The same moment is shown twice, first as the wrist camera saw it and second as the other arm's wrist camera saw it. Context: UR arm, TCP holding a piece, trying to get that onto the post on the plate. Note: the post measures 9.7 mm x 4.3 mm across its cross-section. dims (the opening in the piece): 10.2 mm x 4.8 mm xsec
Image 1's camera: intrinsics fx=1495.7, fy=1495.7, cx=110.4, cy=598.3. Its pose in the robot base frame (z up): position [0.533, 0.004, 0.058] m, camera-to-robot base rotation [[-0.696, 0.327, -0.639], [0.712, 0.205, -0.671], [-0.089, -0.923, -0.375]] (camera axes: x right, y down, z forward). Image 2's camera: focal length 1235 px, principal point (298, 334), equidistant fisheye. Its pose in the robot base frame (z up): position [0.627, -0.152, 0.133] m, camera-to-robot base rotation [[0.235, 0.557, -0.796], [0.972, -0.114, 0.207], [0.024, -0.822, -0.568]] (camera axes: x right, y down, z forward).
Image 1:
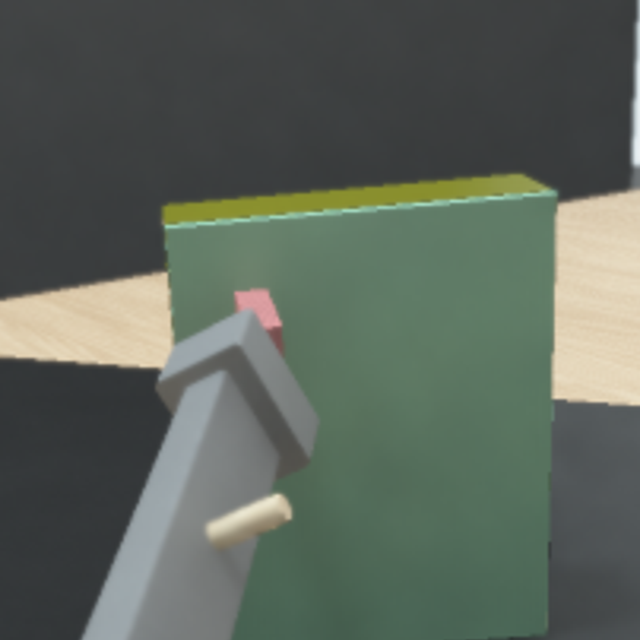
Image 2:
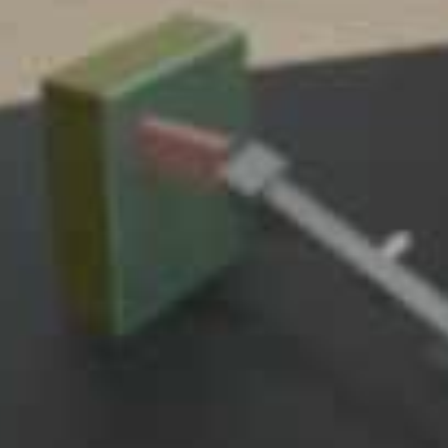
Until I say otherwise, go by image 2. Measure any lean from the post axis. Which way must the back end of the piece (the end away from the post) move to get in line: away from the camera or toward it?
Away from the camera

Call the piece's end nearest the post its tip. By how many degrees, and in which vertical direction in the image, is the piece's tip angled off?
15° up

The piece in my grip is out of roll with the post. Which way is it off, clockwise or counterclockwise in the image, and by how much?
Counterclockwise, by 27°.

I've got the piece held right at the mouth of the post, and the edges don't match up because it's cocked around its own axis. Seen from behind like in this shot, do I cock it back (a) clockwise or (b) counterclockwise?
a

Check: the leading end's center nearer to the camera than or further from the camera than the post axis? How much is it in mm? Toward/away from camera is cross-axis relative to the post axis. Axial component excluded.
2 mm nearer
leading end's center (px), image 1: (246, 384)
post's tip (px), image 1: (266, 368)
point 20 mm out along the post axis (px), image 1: (280, 412)
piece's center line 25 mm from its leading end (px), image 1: (210, 489)
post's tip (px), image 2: (228, 166)
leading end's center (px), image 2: (244, 179)
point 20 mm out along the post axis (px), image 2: (308, 191)
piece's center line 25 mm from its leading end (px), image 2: (327, 241)
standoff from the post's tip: 6 mm
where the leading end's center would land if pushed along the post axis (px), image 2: (221, 171)
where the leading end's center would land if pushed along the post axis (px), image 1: (243, 372)
